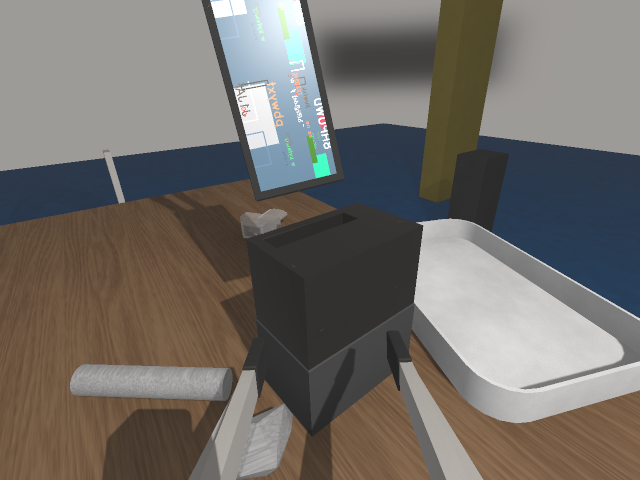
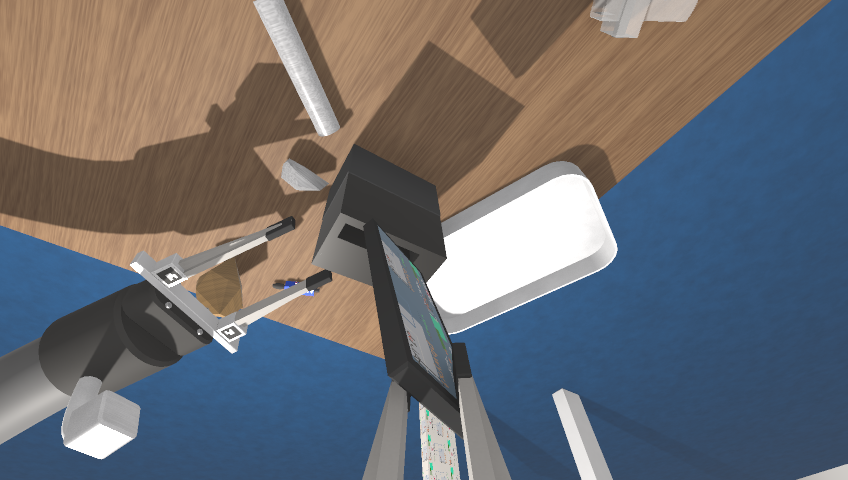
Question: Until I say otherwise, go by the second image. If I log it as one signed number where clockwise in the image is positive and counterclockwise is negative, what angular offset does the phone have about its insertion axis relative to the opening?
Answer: 24°
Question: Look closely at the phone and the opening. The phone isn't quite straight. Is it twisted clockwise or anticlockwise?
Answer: clockwise
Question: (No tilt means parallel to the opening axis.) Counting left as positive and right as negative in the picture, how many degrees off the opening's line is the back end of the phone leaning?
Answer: -7°
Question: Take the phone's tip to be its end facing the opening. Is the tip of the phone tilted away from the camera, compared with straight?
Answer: Yes
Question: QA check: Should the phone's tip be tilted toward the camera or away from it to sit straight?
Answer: The tip should be tilted 16° toward the camera.
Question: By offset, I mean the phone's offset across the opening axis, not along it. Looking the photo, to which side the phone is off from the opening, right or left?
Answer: Right
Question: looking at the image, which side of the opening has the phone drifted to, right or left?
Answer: right
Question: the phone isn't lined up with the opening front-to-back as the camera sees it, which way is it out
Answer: forward, toward the camera
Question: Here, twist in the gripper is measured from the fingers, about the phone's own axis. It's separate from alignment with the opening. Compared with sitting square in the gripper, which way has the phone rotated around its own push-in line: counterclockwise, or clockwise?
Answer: It has rotated counterclockwise, by 33 degrees.
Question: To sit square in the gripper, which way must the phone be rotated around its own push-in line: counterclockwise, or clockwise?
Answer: It must be rotated clockwise, by 33 degrees.
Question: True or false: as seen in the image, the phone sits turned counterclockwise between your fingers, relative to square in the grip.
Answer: True
